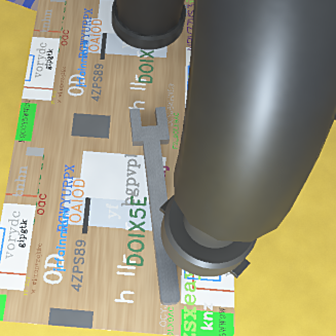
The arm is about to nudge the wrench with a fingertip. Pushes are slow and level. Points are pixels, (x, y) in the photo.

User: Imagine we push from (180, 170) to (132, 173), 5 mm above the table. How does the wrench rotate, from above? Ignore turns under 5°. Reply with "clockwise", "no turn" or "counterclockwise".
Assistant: counterclockwise
